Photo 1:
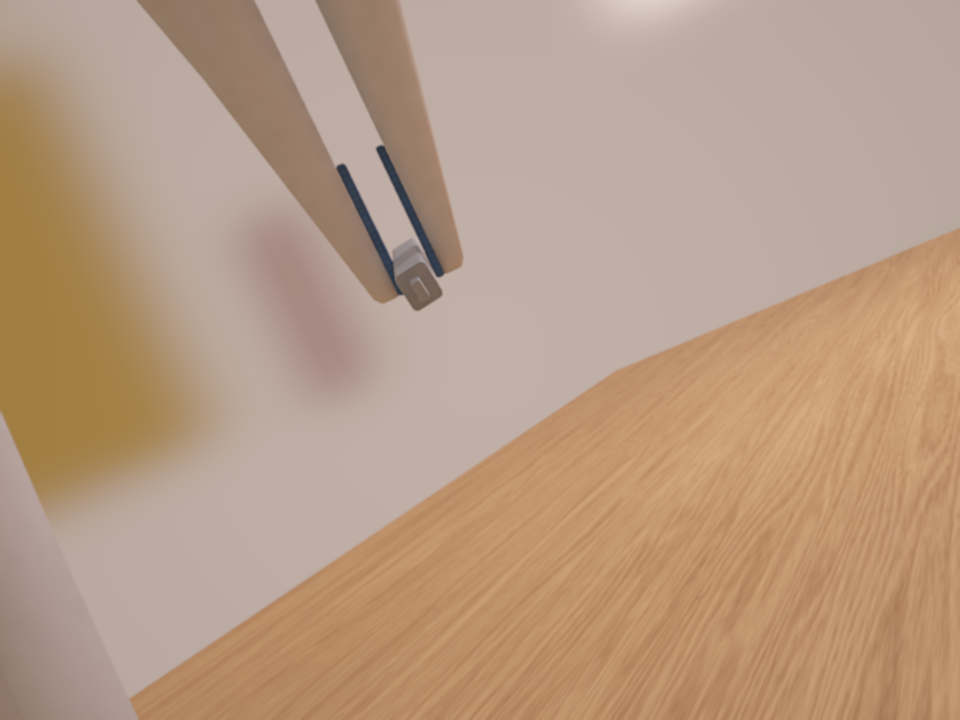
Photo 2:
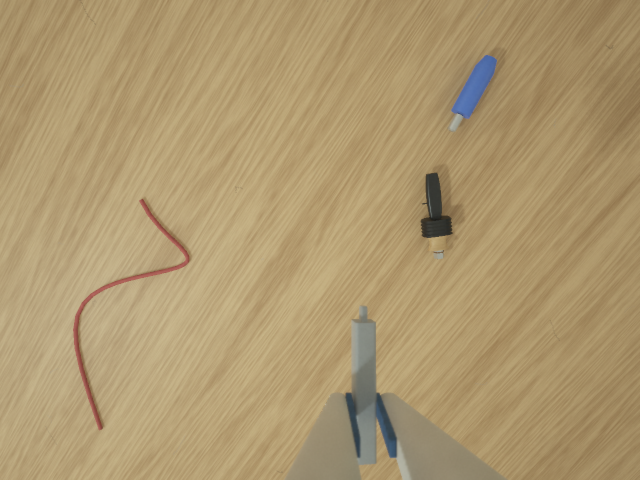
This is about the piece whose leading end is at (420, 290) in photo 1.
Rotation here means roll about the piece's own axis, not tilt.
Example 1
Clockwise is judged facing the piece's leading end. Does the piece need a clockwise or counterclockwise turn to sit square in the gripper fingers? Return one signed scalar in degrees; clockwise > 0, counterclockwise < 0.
7
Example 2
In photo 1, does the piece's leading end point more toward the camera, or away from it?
Toward
